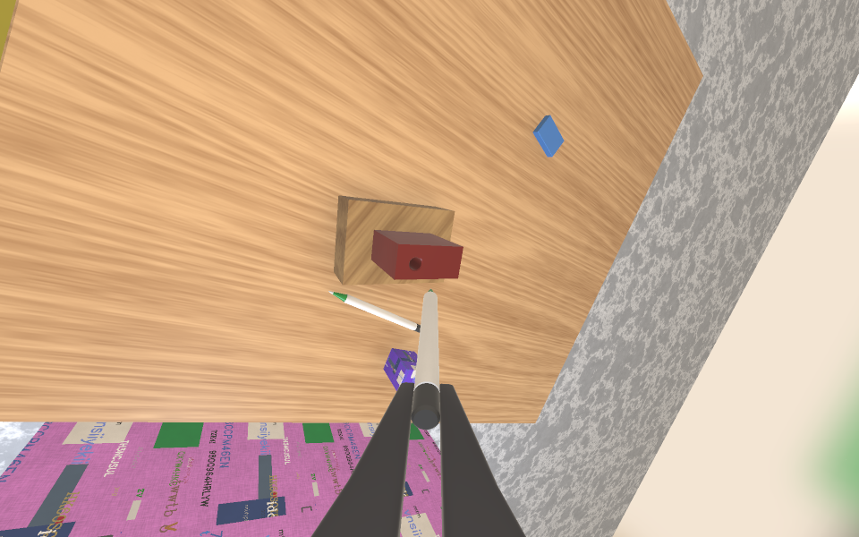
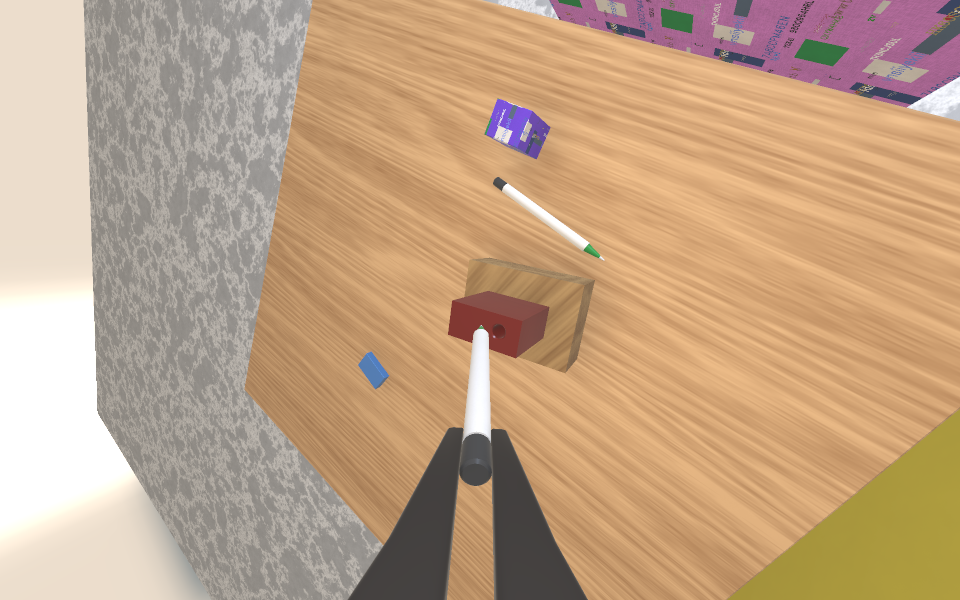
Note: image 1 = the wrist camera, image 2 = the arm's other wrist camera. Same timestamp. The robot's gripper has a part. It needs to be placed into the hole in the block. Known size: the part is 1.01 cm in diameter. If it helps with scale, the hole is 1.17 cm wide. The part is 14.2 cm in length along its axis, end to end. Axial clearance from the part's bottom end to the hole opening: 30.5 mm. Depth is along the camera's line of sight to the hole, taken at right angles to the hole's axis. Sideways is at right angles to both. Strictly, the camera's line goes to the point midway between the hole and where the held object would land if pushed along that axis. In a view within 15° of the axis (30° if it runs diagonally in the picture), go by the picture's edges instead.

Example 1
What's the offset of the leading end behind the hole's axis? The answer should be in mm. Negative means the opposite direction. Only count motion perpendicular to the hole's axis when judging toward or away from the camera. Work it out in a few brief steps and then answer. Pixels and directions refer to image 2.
Image 2: leading end at (481, 325), hole at (498, 331)
Image 1: leading end at (430, 288), hole at (415, 263)
Let g be the gap along the axis, d the offset away from image 2's camera, and s the offset downward in image 2
s ≈ -9.5 mm
In image 2 it looks 8.9 mm out along the axis: 0.5 g + 0.86 d + 0.03 s = 8.9
In image 1 it looks 10.3 mm across the axis (down is positive): -0.92 d - 0.39 s = 10.3
Solving: g = 30.7 mm, d = -7.2 mm
Final answer: -7.2
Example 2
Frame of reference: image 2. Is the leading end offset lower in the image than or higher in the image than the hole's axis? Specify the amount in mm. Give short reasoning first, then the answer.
Leading end at (481, 325), hole at (498, 331)
Gap along the axis ≈ 30.5 mm
Pushed straight in, it lands at (500, 317)
Its miss has a component of 12.1 px toward the top of the picture
Scale that way ≈ 1.27 px/mm
Offset = 12.1 / 1.27 = 9.5 mm
Final answer: Higher, 9.5 mm
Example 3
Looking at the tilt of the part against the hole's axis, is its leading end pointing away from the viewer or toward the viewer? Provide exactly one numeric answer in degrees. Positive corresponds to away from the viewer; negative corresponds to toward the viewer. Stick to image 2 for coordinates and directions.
23
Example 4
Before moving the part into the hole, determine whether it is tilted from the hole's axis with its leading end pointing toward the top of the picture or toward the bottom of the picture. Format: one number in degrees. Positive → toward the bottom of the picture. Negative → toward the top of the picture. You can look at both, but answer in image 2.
-18
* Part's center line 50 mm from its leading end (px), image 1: (429, 313)
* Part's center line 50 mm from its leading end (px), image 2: (480, 354)
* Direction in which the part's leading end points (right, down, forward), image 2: [0.01, -0.25, 0.97]
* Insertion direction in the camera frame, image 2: [0.48, -0.15, 0.86]
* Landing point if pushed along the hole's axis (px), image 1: (414, 277)
